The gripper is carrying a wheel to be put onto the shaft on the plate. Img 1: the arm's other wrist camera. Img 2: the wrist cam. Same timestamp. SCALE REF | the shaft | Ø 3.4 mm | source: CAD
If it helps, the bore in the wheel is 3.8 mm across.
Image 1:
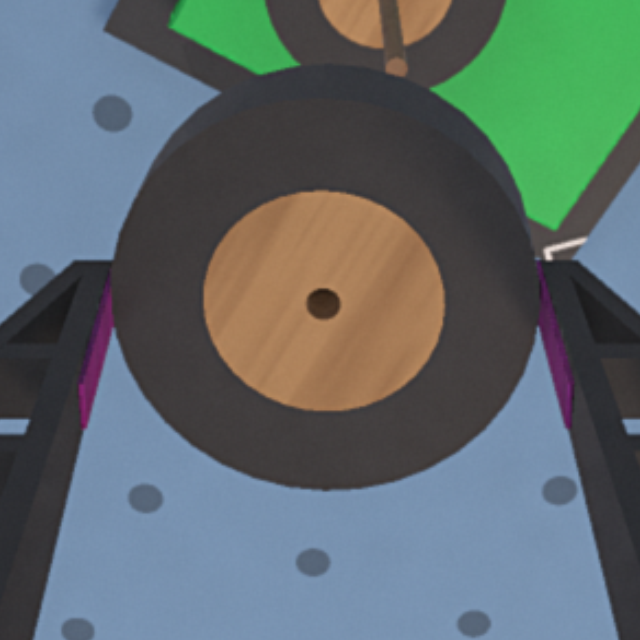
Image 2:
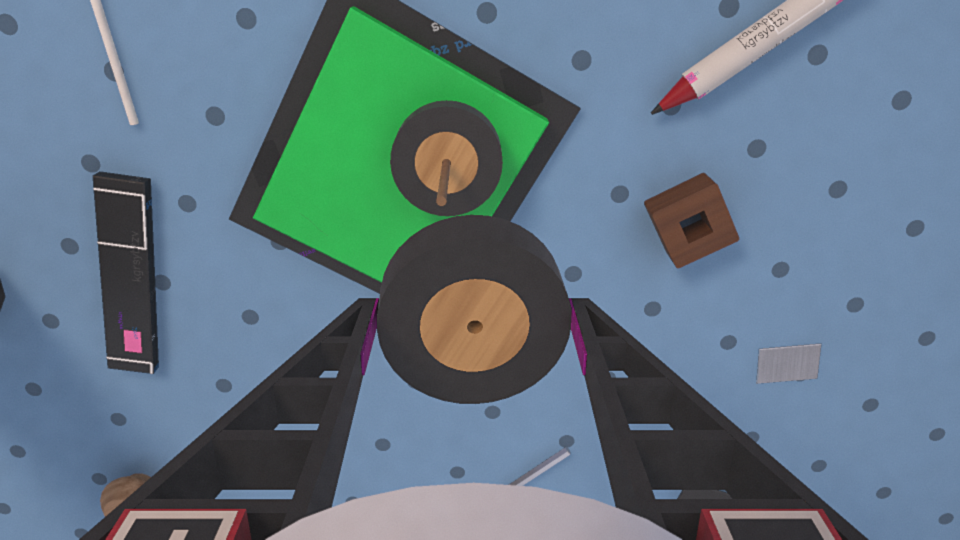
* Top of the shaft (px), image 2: (441, 201)
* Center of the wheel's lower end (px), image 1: (330, 253)
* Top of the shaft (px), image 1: (396, 68)
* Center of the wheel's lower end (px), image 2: (471, 296)
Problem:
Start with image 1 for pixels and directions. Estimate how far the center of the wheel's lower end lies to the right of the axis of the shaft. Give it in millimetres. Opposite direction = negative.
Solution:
-10.5
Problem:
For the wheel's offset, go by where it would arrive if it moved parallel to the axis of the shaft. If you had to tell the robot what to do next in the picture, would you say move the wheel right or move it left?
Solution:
I'd say move it right.
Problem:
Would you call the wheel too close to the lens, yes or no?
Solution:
Yes
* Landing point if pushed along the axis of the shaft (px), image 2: (472, 206)
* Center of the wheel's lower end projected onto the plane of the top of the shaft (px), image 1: (329, 57)
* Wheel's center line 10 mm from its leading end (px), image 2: (473, 317)
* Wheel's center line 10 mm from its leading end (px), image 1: (325, 288)
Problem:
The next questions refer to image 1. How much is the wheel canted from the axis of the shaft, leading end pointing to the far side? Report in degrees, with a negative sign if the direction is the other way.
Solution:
4
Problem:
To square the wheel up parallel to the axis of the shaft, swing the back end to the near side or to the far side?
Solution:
Far side
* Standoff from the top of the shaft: 70.1 mm
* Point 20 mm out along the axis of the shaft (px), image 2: (438, 221)
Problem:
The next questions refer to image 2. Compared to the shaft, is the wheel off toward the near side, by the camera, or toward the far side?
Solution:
Toward the far side, 1.1 mm.
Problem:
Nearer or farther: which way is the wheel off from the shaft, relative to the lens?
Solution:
Farther
